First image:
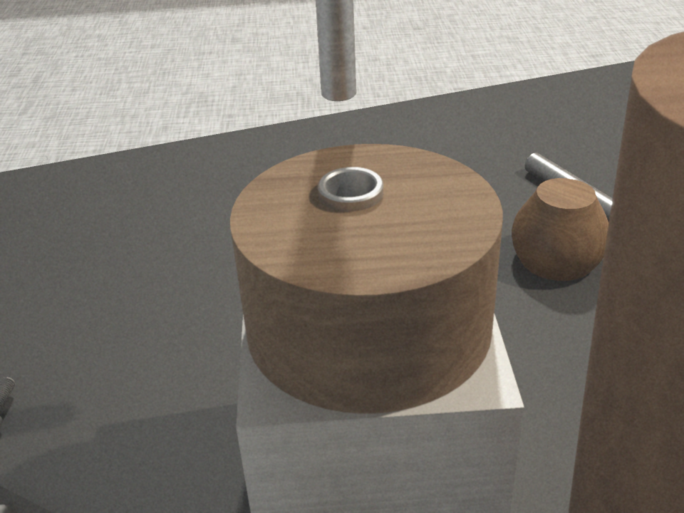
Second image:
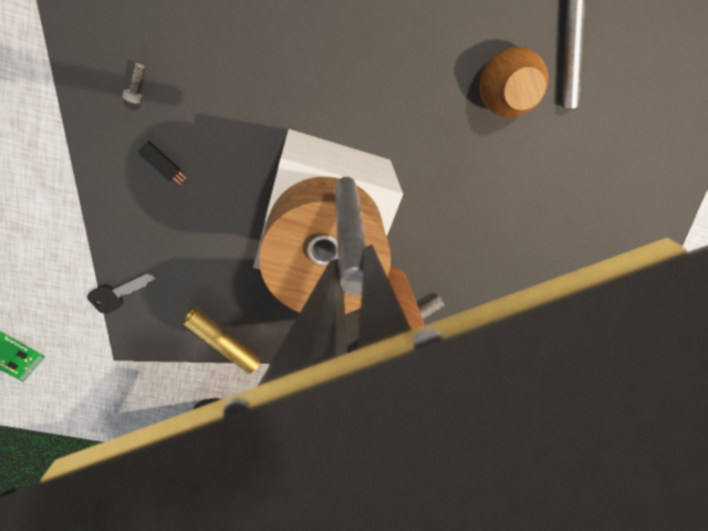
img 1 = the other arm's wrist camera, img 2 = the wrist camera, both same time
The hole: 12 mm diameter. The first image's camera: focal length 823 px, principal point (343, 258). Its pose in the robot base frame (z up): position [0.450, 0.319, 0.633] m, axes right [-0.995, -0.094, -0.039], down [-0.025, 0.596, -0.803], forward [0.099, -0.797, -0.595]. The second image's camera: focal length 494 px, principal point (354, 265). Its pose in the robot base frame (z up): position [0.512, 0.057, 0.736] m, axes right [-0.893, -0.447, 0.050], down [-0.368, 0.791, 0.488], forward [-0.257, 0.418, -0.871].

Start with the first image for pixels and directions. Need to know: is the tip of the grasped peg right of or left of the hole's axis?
Left

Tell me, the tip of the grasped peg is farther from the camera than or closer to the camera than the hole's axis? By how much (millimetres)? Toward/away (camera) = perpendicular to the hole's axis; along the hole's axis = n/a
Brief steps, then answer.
The first image: tip at (338, 94), hole at (350, 183)
The second image: tip at (345, 186), hole at (323, 251)
Let g be the gap along the axis, d the offset away from the first image's camera, and s the offset to the right in the first image
s ≈ -1.9 mm
In the first image it looks 23.6 mm out along the axis: 0.85 g + 0.52 d = 23.6
In the second image it looks -27.3 mm out along the axis: 0.46 g - 0.84 d + 0.27 s = -27.3
Solving: g = 6.2 mm, d = 35.3 mm
Answer: Farther, 35.3 mm

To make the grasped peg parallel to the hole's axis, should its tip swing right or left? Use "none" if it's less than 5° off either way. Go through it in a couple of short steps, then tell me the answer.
Tip at (338, 94)
20 mm back along its center line: (335, 20)
If it were straight, that would be at (335, 20)
The difference has a component of 0.0 px right
At about 3.98 px/mm, that's 0.0 / 3.98 = 0.0 mm
Its tail end leans asin(0.0 / 20) = 0° that way
Answer: none
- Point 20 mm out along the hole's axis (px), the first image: (347, 105)
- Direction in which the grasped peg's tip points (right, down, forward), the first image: [0.04, 0.80, 0.60]
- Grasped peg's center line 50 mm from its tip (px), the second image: (351, 239)
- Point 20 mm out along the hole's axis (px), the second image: (323, 272)
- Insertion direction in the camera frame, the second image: [-0.05, -0.49, 0.87]
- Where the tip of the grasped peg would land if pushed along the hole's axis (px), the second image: (345, 181)
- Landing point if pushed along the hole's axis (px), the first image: (339, 115)
